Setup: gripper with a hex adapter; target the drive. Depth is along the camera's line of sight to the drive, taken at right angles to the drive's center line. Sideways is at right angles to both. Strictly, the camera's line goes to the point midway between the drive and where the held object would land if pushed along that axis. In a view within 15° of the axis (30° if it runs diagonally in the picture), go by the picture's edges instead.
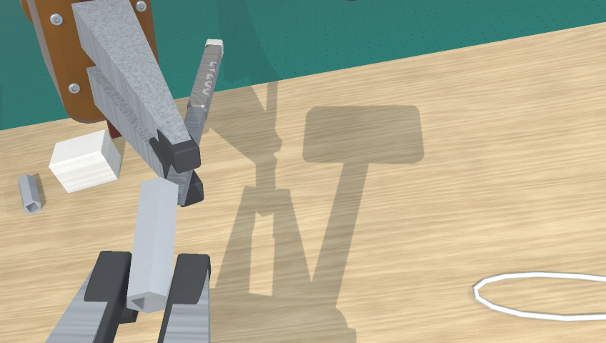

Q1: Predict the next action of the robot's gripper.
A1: Tilt the hex adapter's rear end 8.9° left and 8.0° closer to the camera, pivoting on its leading end. Turn it 19.2° clockwise, as seen from its rear end. Move the hex adapter 5 mm right and 4 mm farther from the camera. Then push it straight on.
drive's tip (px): (173, 199)
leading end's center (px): (159, 189)
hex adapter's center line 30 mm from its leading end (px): (151, 275)
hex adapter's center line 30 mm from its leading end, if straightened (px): (136, 264)
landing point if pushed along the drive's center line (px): (160, 186)
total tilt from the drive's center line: 11.9°
